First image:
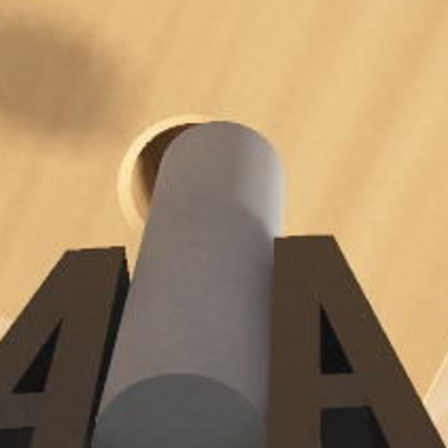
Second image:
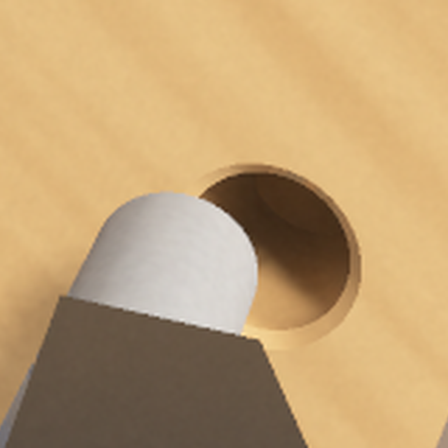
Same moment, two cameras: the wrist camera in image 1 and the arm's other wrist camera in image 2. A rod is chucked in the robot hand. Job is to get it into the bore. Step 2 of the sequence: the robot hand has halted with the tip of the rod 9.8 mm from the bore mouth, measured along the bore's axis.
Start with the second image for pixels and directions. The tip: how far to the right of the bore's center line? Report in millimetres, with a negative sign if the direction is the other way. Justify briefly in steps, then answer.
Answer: Tip at x=175, y=267, bore at x=262, y=258
Gap along the axis ≈ 9.8 mm
Pushed straight in, it lands at x=224, y=199
Its miss has a component of 36.3 px to the left
Scale that way ≈ 15.88 px/mm
Offset = 36.3 / 15.88 = 2.3 mm
Final answer: -2.3
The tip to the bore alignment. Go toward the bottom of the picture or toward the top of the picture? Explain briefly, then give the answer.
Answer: Tip at x=175, y=267, bore at x=262, y=258
Gap along the axis ≈ 9.8 mm
Pushed straight in, it lands at x=224, y=199
Its miss has a component of 56.0 px toward the top of the picture
Scale that way ≈ 15.01 px/mm
Offset = 56.0 / 15.01 = 3.7 mm
Final answer: down
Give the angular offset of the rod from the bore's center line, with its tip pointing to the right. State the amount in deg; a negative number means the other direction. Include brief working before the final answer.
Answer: Tip at x=175, y=267
10 mm back along its center line: x=136, y=358
If it were straight, that would be at x=118, y=347
The difference has a component of 17.5 px to the right
At about 18.27 px/mm, that's 17.5 / 18.27 = 1.0 mm
Its tail end leans asin(1.0 / 10) = 6° that way, so its tip points to the left
Final answer: -6
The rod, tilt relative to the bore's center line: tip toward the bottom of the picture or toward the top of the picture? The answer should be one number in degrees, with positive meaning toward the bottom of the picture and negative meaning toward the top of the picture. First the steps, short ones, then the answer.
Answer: Tip at x=175, y=267
10 mm back along its center line: x=136, y=358
If it were straight, that would be at x=118, y=347
The difference has a component of 9.7 px toward the bottom of the picture
At about 16.91 px/mm, that's 9.7 / 16.91 = 0.6 mm
Its tail end leans asin(0.6 / 10) = 3° that way, so its tip points toward the top of the picture
Final answer: -3
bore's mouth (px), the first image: x=195, y=189
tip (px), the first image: x=221, y=180
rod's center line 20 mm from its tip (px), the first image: x=204, y=297
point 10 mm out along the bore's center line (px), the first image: x=188, y=225
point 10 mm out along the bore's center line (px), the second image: x=216, y=331
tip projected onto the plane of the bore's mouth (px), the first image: x=226, y=147
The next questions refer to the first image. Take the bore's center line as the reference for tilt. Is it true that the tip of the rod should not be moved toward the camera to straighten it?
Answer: Yes
